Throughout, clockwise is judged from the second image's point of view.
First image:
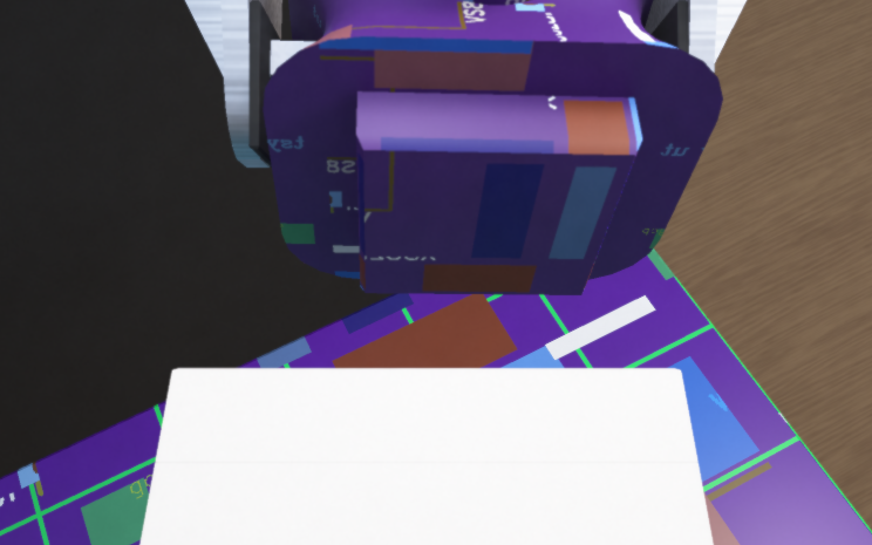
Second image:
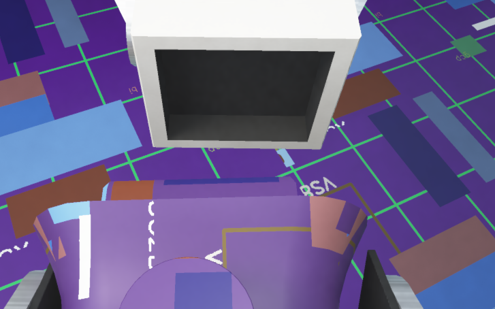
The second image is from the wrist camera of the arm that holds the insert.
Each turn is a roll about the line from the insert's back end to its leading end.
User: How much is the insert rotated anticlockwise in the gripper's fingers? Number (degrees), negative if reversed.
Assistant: 3
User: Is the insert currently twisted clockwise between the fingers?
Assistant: no
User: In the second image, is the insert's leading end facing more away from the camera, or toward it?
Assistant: away
